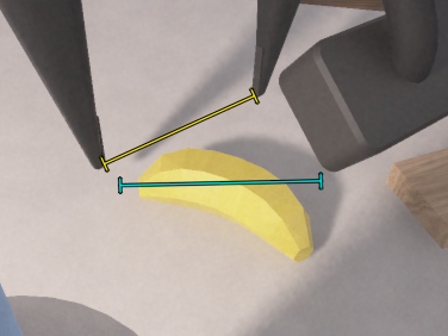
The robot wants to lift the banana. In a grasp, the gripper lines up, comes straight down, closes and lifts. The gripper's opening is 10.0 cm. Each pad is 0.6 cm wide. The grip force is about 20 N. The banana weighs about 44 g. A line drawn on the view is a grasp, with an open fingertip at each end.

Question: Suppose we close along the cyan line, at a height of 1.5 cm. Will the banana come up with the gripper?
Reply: No.
